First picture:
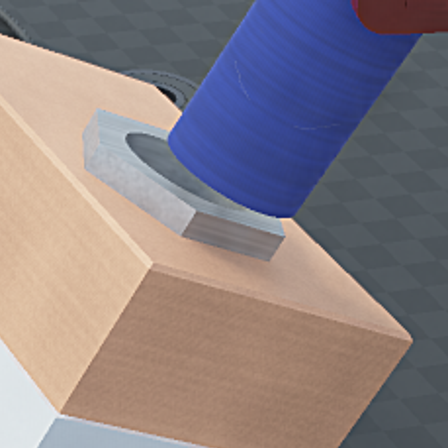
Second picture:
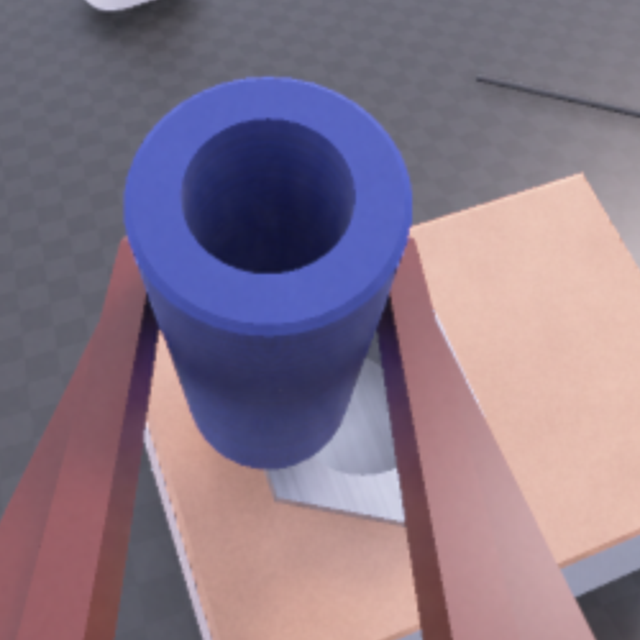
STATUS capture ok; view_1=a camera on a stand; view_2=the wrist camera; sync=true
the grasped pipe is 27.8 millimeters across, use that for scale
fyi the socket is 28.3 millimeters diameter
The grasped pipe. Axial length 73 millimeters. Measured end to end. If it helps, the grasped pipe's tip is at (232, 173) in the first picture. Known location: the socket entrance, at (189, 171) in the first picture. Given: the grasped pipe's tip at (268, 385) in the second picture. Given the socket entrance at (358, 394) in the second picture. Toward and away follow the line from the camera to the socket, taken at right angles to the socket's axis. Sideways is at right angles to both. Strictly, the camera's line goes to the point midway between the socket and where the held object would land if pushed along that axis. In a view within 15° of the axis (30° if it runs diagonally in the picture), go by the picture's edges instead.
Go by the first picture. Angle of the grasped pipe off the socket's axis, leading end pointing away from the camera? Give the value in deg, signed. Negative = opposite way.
4
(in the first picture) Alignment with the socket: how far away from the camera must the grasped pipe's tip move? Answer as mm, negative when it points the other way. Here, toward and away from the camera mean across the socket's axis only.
15.4
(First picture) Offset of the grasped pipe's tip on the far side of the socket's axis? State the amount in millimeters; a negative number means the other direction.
-15.4
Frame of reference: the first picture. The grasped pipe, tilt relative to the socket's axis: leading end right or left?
left
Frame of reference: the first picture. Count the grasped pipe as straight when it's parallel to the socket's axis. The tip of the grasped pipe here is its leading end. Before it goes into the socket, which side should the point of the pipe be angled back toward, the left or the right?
It should be angled back toward the right.
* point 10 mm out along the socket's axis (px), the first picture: (216, 126)
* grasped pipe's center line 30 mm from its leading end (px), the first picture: (325, 35)
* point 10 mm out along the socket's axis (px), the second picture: (368, 379)
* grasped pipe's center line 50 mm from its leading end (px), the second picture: (268, 279)
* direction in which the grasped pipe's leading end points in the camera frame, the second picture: [0.00, 0.46, 0.89]
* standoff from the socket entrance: 7.4 mm
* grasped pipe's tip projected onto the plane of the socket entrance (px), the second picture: (265, 396)
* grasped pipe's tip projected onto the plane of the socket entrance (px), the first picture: (211, 207)
